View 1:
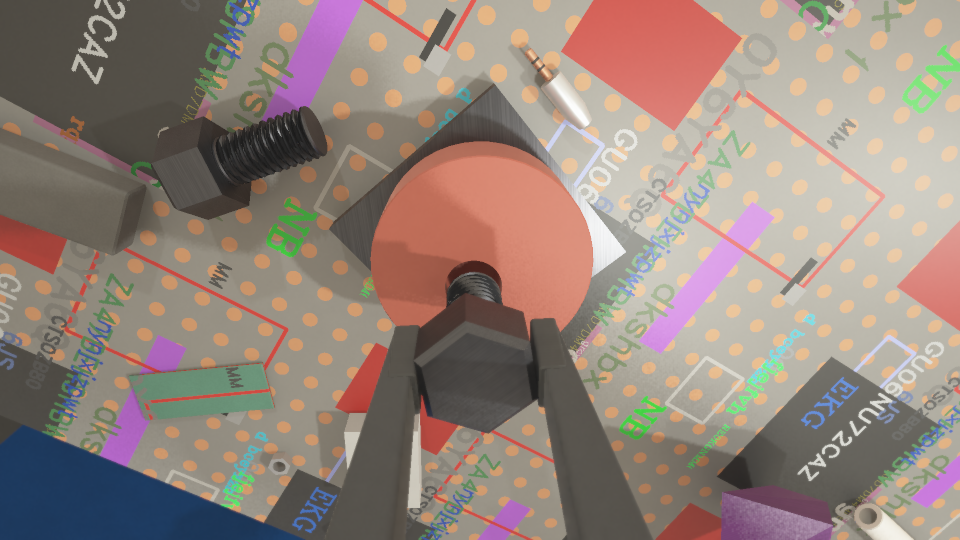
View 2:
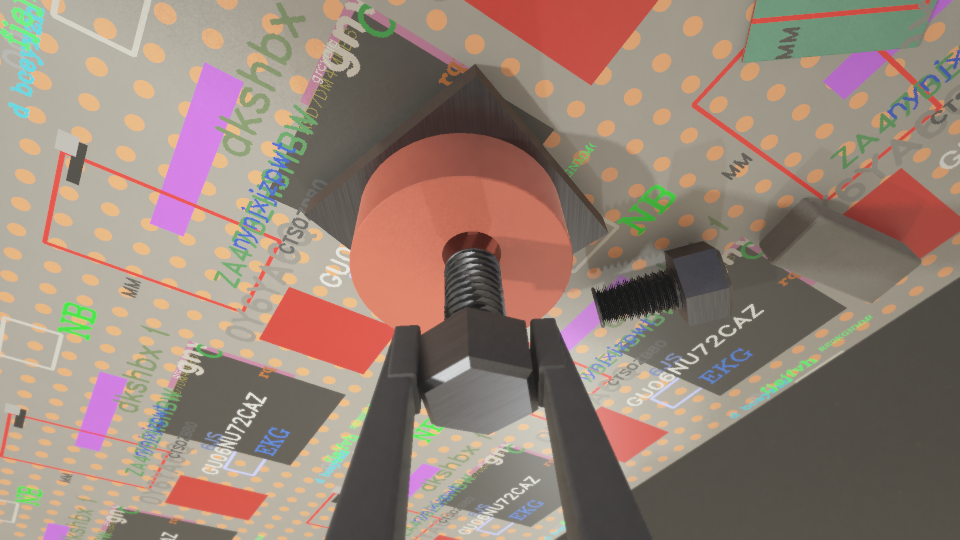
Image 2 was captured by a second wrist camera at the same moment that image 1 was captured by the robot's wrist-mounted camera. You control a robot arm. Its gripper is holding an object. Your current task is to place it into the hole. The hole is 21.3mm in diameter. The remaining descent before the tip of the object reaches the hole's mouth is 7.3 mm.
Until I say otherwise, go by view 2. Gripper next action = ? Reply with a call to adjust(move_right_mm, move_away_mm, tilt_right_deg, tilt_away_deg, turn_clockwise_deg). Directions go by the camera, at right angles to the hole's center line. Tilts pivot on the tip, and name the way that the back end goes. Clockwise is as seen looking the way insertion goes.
adjust(0.0, 0.2, 0, 0, 0)
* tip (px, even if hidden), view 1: [474, 295]
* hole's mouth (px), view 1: [473, 287]
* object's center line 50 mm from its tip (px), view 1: [477, 371]
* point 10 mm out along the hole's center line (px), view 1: [474, 298]
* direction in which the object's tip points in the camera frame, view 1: [-0.03, -0.36, 0.93]
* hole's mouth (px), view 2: [471, 254]
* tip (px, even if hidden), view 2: [472, 267]
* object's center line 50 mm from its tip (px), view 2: [479, 385]
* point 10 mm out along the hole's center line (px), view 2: [472, 273]
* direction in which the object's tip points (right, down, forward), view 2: [-0.05, -0.65, 0.76]
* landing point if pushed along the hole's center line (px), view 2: [471, 254]
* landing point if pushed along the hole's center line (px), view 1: [473, 287]

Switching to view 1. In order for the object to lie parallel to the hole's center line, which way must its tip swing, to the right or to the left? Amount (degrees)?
0 degrees
